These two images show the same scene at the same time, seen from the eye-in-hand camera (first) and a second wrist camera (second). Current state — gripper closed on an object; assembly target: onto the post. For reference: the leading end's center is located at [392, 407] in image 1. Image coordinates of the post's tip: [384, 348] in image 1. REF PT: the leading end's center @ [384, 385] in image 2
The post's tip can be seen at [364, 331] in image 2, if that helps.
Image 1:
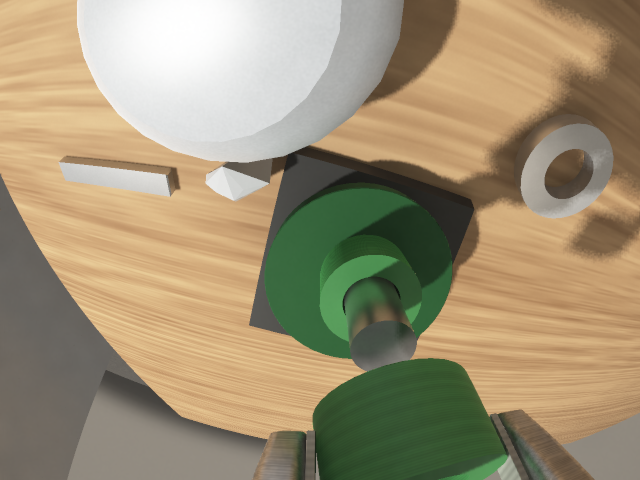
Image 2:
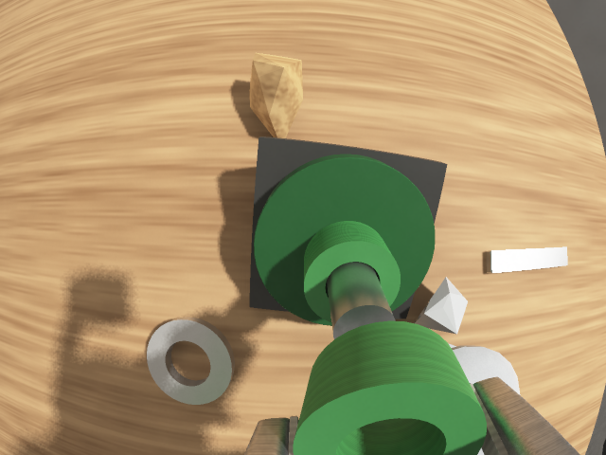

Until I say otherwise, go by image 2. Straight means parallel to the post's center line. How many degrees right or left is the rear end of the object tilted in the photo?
5° left.
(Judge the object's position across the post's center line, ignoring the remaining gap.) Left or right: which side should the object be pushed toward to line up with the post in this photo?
left
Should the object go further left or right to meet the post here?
left
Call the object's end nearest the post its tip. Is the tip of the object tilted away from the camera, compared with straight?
Yes
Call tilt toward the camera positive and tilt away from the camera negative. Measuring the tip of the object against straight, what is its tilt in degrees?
-13°
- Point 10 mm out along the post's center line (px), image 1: [391, 375]
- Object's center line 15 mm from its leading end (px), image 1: [413, 474]
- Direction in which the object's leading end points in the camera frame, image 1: [-0.12, -0.52, 0.85]
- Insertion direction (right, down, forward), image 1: [0.00, -0.33, 0.94]
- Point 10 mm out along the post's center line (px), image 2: [371, 357]
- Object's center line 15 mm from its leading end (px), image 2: [389, 437]
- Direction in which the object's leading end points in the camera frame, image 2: [0.15, -0.17, 0.97]
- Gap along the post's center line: 19.4 mm
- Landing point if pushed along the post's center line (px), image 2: [369, 329]
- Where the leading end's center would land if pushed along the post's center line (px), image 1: [379, 349]
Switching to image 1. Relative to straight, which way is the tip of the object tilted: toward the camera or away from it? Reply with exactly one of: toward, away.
toward
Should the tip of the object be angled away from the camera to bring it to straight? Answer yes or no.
yes
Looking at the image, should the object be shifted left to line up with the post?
No
